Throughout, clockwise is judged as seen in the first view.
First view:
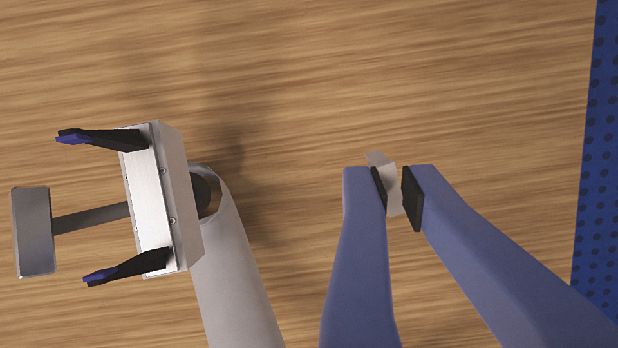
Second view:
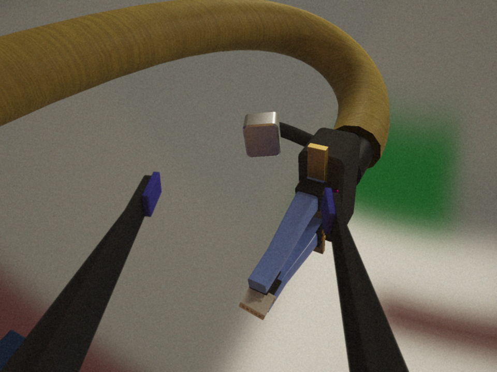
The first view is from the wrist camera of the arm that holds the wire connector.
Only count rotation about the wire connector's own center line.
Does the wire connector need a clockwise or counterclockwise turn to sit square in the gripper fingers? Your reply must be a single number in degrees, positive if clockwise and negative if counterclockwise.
15
